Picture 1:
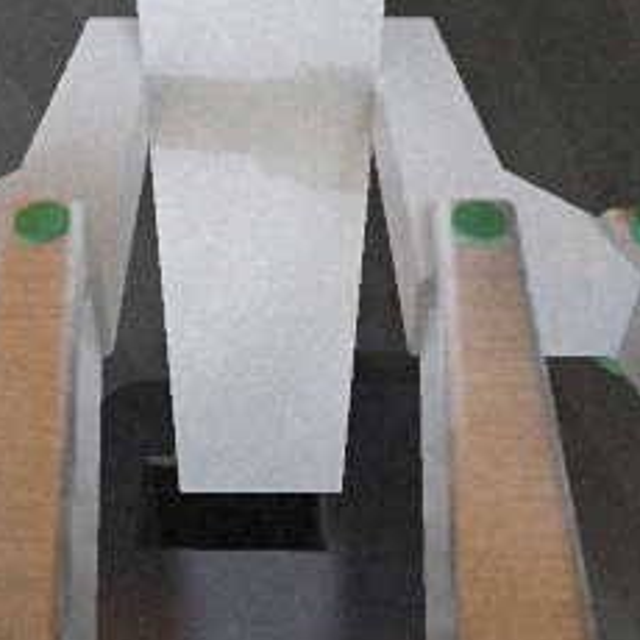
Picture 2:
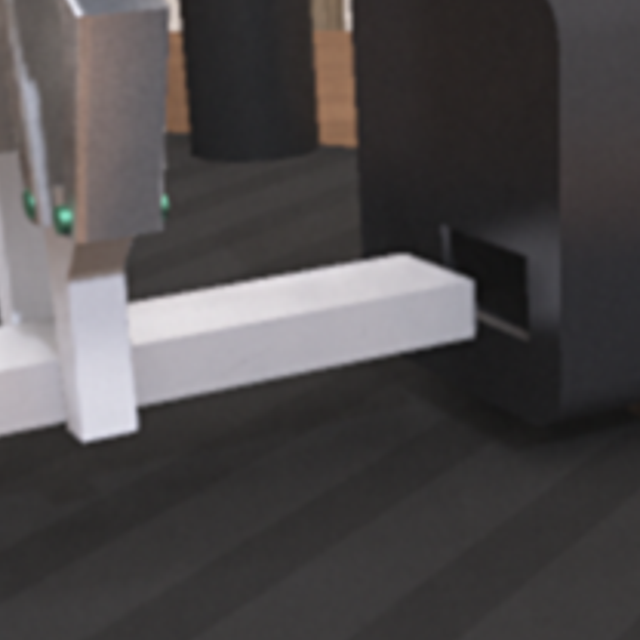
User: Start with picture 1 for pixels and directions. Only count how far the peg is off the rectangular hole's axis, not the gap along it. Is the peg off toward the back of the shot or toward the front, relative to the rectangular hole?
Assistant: Toward the back
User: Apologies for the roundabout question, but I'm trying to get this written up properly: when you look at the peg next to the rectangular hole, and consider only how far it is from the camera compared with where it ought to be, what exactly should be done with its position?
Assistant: Move it closer to the camera
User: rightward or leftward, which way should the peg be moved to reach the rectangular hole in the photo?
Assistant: leftward
